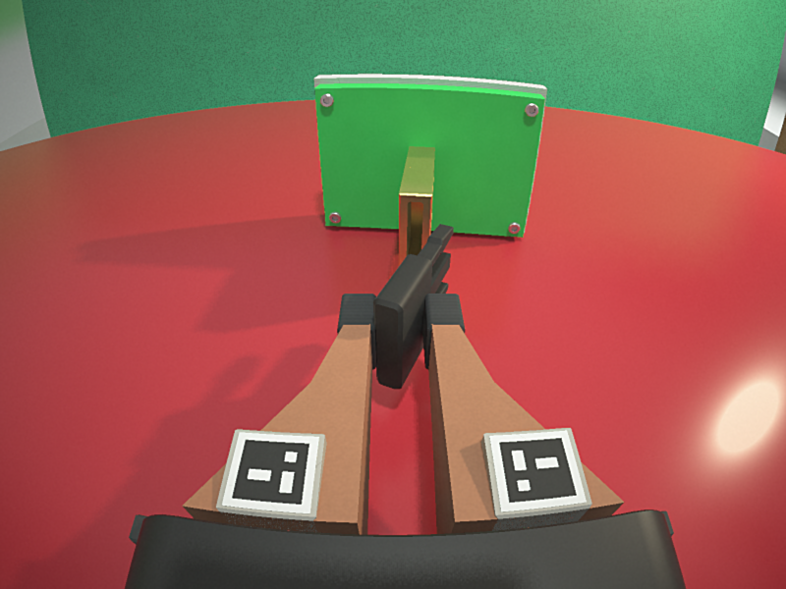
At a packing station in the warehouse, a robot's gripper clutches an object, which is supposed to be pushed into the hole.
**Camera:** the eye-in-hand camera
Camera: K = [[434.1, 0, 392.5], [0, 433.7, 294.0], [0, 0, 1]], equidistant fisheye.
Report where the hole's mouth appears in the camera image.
(414, 238)
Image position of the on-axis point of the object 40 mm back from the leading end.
(396, 335)
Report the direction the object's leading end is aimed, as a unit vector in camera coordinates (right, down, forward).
[0.40, -0.58, 0.70]
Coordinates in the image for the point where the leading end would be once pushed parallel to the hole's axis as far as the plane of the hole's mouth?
(444, 238)
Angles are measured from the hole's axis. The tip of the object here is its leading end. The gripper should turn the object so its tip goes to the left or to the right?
So the tip goes to the left.
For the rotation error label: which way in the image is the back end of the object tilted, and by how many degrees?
Left, 18°
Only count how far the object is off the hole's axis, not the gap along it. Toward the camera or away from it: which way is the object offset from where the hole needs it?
Toward
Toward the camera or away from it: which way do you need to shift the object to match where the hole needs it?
Away
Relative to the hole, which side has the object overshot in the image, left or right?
Right
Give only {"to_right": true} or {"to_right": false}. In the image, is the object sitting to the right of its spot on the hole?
{"to_right": true}
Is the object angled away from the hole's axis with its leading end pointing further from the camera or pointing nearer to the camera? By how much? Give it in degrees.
nearer, 1°
